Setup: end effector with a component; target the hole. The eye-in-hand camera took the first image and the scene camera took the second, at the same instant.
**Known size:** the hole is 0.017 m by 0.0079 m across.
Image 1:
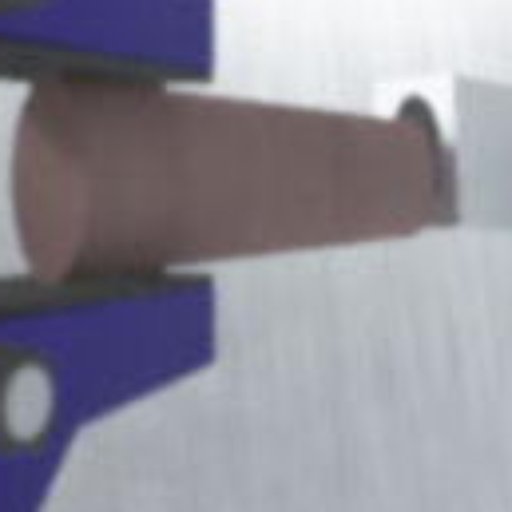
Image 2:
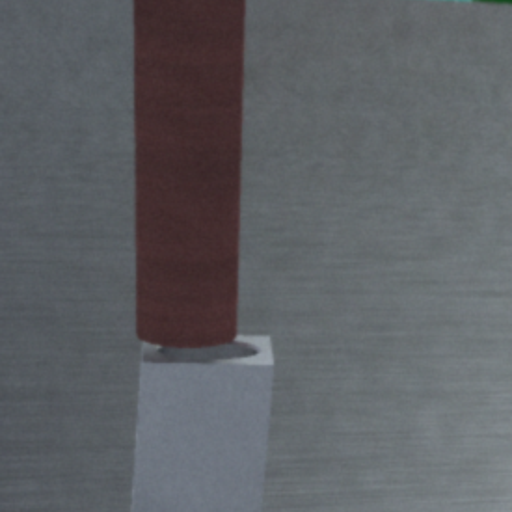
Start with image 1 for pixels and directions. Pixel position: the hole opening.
[415, 153]

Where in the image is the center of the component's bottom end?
[408, 178]

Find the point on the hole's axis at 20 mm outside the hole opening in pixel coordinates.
[336, 144]

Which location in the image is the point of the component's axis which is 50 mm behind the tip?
[252, 178]

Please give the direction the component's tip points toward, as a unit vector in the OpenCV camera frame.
[0.53, 0.00, 0.85]

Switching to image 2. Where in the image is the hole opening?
[207, 348]

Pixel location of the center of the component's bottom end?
[186, 335]

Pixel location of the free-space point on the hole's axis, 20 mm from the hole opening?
[216, 239]

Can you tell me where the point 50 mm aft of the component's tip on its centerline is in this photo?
[189, 71]

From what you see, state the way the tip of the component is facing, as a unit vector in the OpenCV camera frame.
[-0.12, 0.88, 0.45]

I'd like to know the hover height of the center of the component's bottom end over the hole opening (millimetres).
2 mm

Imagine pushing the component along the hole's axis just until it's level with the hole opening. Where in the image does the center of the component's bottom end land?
[185, 348]

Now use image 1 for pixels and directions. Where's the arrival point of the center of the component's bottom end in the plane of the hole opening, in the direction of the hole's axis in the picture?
[417, 179]

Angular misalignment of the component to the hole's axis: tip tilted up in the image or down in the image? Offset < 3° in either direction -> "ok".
ok

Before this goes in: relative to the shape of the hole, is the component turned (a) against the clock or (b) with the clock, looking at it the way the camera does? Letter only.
b

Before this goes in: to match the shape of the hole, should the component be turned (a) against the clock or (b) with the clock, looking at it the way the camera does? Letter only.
a

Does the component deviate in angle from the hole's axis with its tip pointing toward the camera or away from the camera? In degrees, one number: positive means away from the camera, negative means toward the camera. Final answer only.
12

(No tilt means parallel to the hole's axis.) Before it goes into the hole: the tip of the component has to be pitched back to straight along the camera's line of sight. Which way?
Toward the lens

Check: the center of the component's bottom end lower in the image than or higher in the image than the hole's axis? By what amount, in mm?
lower, 4 mm

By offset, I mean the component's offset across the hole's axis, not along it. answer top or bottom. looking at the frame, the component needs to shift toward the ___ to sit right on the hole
top
